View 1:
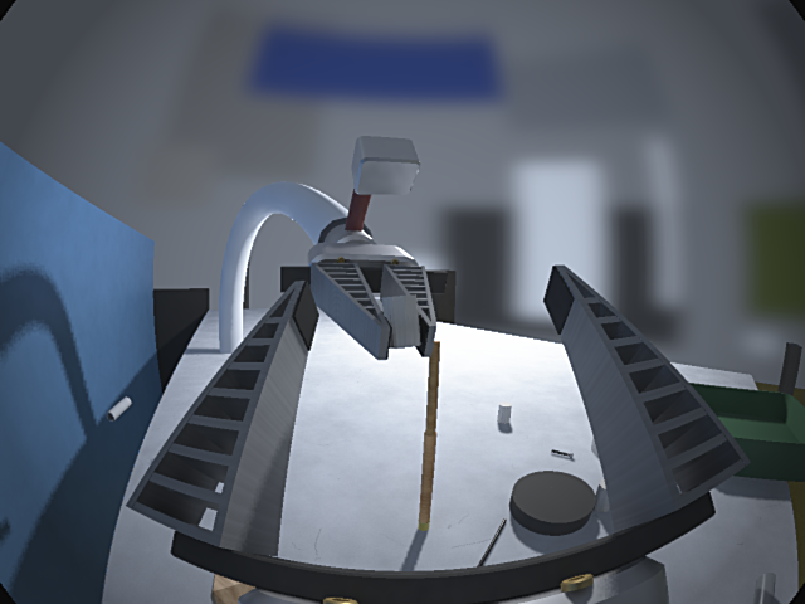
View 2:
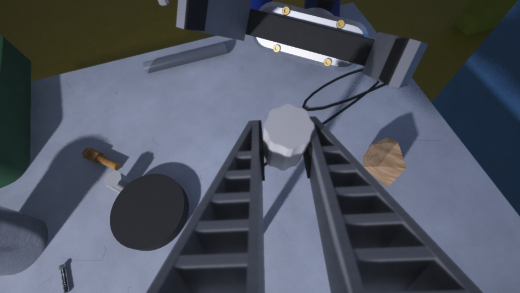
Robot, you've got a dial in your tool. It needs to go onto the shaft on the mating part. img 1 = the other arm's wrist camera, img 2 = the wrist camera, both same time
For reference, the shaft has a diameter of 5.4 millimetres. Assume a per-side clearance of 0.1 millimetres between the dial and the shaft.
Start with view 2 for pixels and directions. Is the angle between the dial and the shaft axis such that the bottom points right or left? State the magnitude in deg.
Left, 4°
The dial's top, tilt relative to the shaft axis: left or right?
Right
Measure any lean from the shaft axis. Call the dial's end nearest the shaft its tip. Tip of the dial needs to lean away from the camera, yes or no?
No
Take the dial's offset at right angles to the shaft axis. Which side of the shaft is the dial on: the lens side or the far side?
the far side
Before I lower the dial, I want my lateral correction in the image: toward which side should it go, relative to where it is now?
The left.
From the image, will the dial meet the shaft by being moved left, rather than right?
Yes
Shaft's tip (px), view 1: [435, 341]
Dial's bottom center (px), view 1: [404, 346]
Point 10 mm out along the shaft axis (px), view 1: [435, 320]
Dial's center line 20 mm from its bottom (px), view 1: [399, 298]
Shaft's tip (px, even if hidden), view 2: [227, 185]
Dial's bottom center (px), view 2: [281, 151]
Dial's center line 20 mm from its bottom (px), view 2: [288, 126]
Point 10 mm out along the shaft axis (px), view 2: [222, 175]
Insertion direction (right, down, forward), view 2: [0.08, 0.48, 0.88]
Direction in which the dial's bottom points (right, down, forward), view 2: [-0.01, 0.39, 0.92]
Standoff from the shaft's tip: 1.1 mm
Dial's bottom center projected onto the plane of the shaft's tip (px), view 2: [281, 152]
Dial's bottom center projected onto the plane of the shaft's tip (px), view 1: [404, 348]
